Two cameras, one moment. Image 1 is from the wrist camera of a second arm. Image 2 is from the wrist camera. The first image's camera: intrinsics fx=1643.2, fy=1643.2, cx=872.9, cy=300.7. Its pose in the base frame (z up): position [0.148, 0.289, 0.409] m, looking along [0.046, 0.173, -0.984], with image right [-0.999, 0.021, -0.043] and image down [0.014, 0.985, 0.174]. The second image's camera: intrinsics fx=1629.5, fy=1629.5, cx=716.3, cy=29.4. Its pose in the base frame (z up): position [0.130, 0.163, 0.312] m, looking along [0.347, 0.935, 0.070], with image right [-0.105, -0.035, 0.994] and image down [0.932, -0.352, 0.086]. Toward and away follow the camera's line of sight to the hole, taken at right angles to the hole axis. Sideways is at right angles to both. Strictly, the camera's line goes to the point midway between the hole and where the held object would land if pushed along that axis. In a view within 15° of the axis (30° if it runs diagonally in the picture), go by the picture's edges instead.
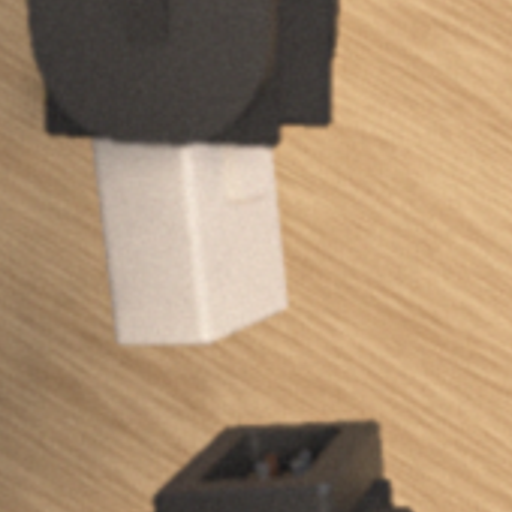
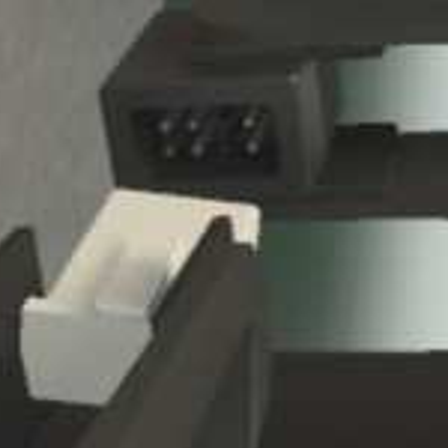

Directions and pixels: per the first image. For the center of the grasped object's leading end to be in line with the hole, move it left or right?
right

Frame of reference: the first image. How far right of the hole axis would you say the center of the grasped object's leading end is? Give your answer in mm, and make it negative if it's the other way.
-4.4

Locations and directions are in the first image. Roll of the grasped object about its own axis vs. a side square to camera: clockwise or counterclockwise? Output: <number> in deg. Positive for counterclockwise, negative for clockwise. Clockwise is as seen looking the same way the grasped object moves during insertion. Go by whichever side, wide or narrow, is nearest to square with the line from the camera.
-29

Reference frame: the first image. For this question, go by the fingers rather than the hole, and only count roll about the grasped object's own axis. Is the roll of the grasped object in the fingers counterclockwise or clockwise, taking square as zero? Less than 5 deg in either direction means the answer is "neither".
clockwise

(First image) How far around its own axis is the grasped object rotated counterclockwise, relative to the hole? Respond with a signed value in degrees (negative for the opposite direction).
-12

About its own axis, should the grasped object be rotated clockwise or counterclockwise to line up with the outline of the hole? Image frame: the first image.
counterclockwise
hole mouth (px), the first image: (273, 453)
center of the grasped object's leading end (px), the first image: (206, 326)
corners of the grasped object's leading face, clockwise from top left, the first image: (112, 346), (203, 309), (291, 308), (209, 346)
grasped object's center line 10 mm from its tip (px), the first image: (193, 213)
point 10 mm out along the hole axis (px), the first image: (262, 344)
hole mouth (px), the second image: (205, 143)
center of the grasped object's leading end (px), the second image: (183, 232)
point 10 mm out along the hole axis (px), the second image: (183, 184)
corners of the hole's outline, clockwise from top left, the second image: (127, 109), (272, 102), (282, 176), (140, 184)
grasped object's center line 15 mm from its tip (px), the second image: (144, 308)
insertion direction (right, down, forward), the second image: [-0.06, -0.35, 0.93]
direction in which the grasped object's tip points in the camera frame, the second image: [-0.06, -0.36, 0.93]
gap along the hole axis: 11.7 mm
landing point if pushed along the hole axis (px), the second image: (209, 182)
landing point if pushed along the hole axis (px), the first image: (220, 455)
